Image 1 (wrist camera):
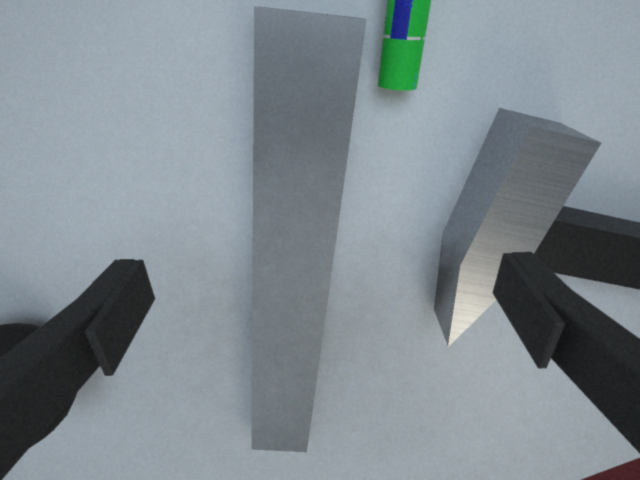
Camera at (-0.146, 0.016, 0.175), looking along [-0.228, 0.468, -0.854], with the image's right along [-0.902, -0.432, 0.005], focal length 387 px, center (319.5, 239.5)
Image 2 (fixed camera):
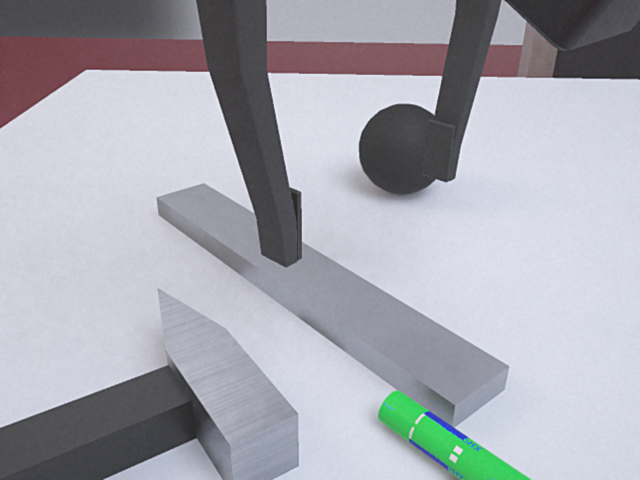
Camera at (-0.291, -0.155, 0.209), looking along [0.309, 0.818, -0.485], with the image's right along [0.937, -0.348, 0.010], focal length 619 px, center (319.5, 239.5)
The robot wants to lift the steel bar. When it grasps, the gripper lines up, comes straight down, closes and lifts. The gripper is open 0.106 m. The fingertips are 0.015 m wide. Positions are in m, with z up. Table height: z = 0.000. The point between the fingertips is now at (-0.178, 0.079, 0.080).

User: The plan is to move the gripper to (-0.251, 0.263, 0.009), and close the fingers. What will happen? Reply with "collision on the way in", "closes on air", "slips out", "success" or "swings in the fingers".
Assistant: swings in the fingers

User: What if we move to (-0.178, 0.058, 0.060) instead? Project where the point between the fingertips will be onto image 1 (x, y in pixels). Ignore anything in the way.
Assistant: (350, 190)

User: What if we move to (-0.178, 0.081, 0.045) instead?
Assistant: (320, 223)

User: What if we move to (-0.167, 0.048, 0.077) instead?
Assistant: (335, 170)
